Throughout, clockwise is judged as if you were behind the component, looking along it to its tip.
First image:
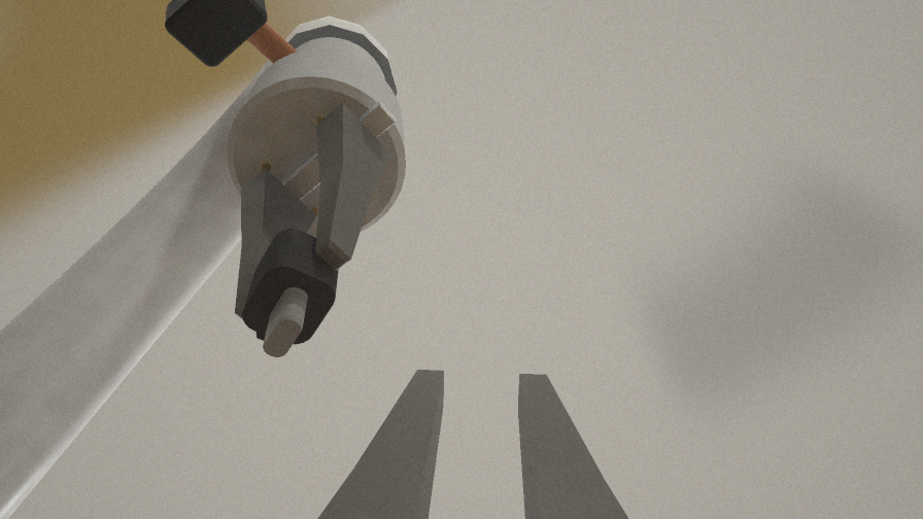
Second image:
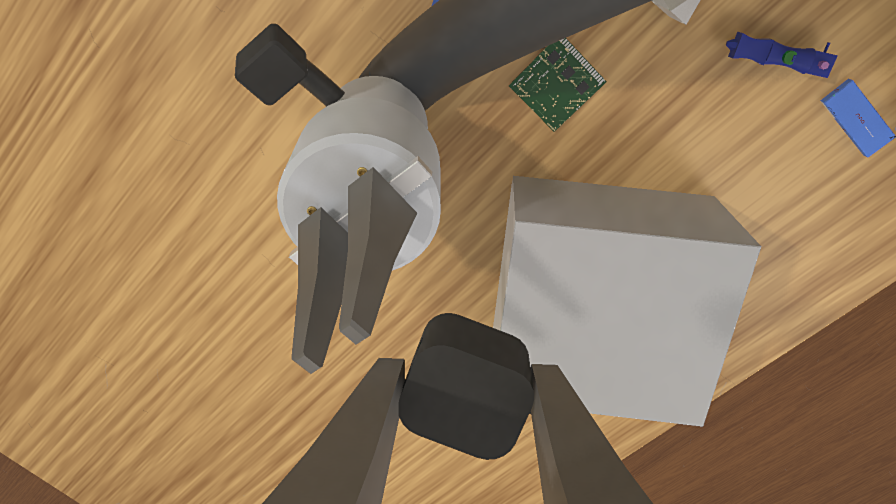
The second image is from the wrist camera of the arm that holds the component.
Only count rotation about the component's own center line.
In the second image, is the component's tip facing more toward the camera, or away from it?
Away
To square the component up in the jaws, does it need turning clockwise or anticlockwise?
Anticlockwise
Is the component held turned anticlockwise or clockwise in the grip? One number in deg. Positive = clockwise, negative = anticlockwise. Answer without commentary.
19.2
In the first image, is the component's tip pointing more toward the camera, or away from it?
Toward
